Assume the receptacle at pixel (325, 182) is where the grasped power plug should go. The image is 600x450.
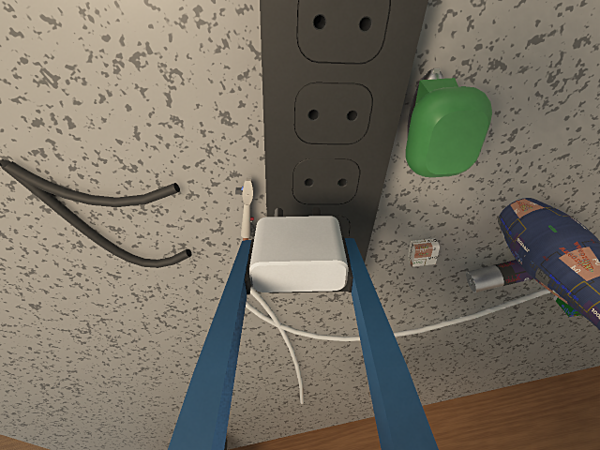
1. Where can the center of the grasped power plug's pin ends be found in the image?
(297, 210)

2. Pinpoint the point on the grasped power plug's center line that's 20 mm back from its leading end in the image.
(298, 234)

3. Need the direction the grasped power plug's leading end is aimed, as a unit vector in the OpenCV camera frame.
[-0.02, -0.57, 0.82]

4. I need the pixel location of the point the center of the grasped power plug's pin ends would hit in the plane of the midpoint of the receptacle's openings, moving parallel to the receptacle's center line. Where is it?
(295, 188)

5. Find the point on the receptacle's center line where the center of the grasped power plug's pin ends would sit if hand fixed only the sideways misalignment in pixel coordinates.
(331, 204)

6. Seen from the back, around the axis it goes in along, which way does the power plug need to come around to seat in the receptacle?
Clockwise

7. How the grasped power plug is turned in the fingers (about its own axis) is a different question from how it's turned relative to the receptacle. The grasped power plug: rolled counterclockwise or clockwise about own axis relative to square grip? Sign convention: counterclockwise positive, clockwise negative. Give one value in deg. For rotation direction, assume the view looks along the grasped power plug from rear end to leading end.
0

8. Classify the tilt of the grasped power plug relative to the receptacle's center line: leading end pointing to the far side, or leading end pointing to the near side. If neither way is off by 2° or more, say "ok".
Far side

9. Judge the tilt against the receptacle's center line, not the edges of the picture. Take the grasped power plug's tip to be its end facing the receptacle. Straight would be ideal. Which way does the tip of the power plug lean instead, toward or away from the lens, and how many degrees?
Away from the lens, 4°

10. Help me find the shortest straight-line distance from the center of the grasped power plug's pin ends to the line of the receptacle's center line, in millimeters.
17.3 mm
